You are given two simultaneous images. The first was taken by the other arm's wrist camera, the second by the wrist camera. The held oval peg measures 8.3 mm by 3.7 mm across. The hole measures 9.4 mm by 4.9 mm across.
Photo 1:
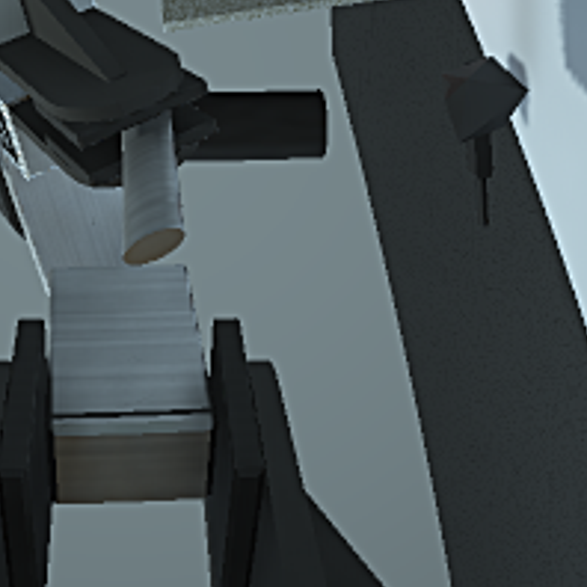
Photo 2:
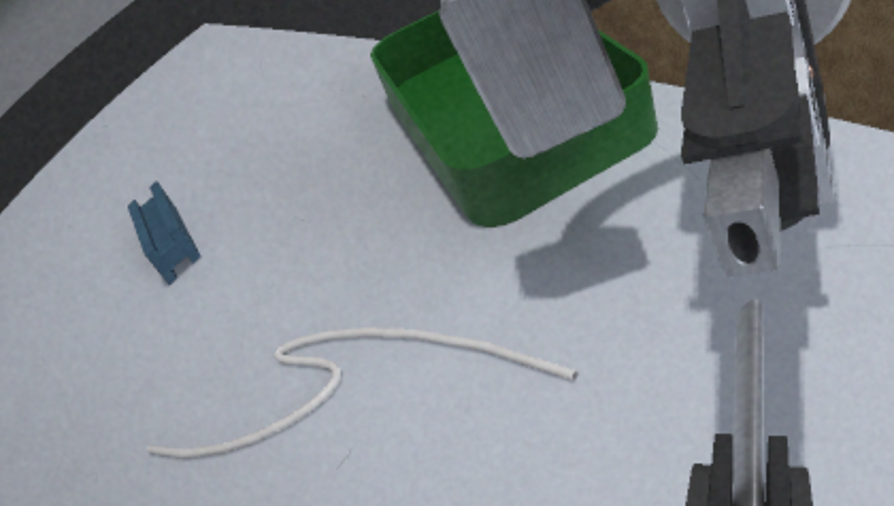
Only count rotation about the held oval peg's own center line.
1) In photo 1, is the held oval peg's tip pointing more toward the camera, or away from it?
Toward

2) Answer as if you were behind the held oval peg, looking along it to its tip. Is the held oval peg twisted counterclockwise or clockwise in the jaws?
Clockwise
